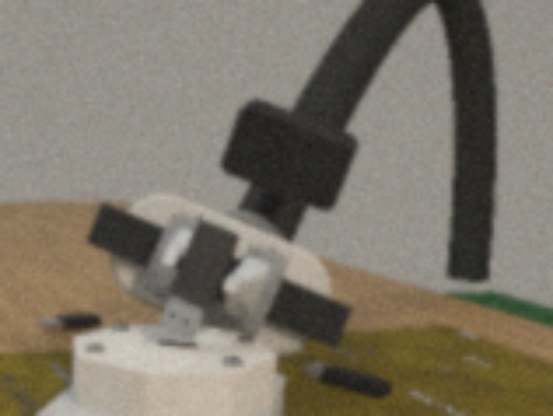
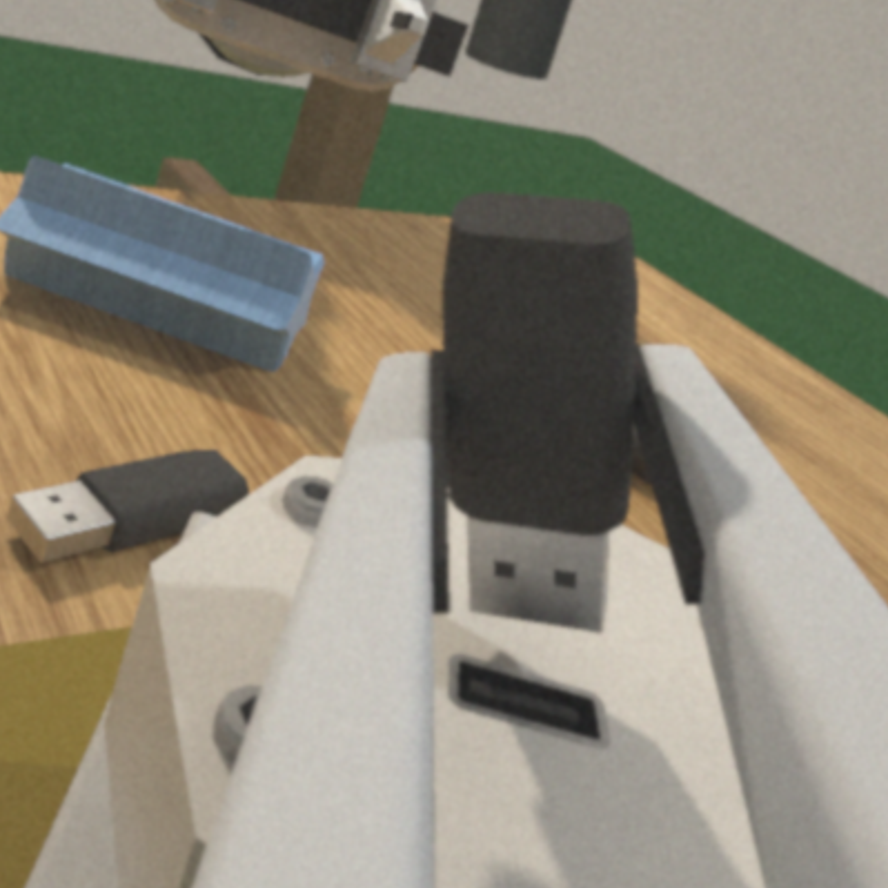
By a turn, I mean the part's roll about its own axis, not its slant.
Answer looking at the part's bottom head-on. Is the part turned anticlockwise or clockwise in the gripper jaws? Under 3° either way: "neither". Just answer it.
Anticlockwise

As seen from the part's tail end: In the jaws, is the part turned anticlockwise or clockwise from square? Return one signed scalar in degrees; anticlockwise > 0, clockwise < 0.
-14
